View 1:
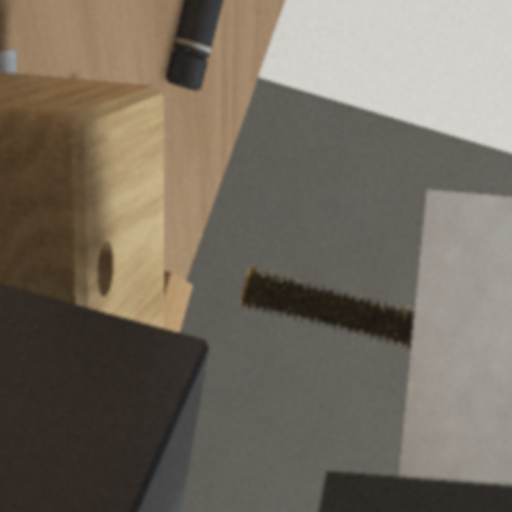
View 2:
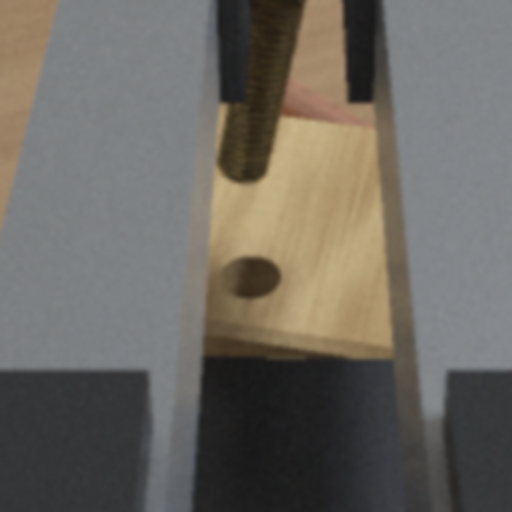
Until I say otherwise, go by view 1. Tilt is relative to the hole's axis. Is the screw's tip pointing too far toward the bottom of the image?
No
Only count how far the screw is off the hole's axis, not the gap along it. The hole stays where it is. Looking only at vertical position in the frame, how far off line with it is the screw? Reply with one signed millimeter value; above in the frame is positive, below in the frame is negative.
-0.8 mm
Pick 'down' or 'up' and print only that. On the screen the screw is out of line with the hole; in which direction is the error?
down
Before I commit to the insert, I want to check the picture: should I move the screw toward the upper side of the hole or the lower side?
Move it toward the upper side in the picture.
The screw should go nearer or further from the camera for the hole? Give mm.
Further, 2.7 mm.
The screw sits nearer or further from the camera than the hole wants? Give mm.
Nearer, 2.7 mm.
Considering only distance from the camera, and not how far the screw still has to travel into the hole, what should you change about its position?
Move it farther from the camera
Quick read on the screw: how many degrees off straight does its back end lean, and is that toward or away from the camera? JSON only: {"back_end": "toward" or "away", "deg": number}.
{"back_end": "away", "deg": 5}
